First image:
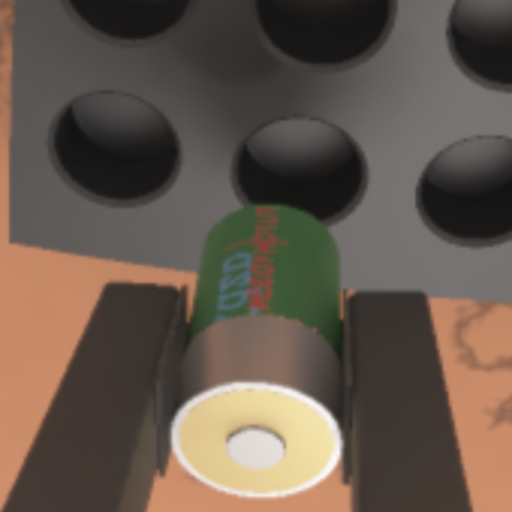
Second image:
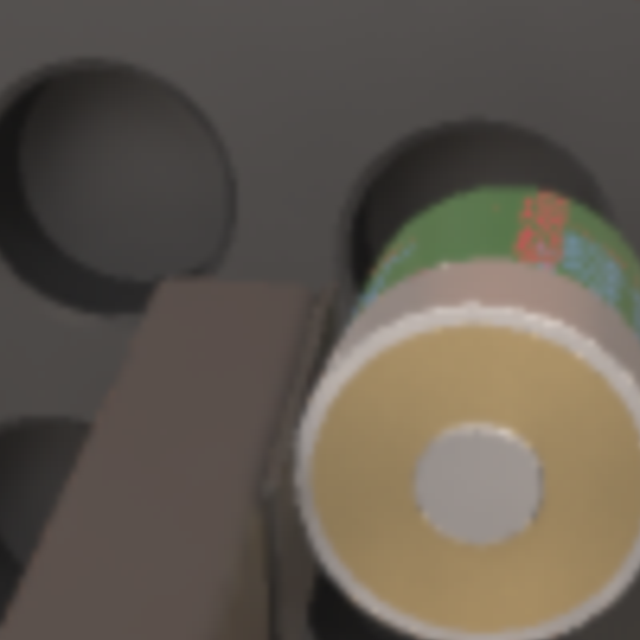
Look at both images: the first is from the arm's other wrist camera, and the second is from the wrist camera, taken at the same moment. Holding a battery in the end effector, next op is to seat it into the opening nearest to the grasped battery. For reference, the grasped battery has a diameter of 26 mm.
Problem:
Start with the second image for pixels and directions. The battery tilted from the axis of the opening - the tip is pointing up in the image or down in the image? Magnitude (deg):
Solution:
0 degrees
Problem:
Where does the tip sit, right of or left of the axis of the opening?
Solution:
right
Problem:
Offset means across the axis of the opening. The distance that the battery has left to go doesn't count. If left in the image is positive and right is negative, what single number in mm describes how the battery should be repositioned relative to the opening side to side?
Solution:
+4.7 mm
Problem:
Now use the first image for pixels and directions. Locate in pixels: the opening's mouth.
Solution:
(299, 176)
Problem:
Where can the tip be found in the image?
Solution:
(270, 259)
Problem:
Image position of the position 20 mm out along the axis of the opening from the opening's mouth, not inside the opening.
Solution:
(297, 228)
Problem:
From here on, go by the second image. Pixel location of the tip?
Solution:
(510, 324)
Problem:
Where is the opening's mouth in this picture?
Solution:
(477, 257)
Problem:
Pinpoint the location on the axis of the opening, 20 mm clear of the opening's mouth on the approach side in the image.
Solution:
(465, 298)
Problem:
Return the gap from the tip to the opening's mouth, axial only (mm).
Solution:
30.9 mm
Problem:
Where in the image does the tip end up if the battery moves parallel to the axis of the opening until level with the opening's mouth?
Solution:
(523, 258)
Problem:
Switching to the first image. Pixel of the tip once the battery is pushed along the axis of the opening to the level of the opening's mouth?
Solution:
(277, 175)
